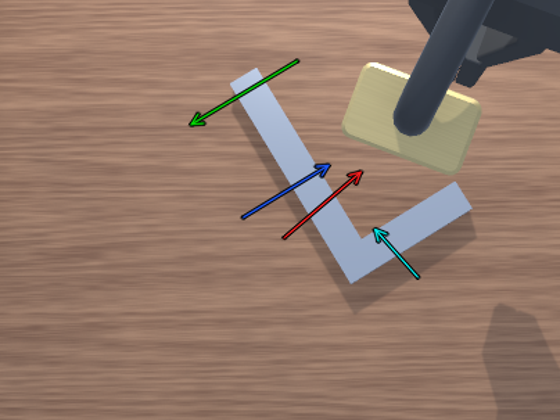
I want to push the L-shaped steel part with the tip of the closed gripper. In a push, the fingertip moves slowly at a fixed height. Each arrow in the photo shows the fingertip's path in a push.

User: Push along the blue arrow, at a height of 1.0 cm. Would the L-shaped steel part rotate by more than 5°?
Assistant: Yes.
